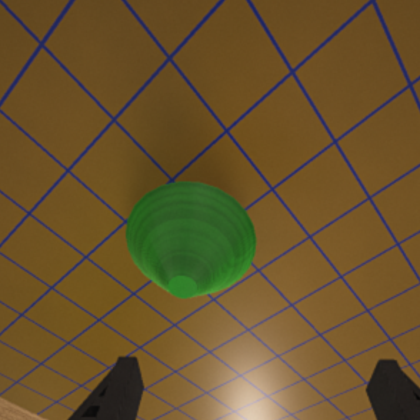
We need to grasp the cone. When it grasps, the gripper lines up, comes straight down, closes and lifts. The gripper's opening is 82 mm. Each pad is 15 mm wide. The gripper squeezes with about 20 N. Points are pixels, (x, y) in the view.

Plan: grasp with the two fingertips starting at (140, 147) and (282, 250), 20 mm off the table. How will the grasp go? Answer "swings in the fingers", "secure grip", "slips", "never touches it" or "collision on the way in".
never touches it
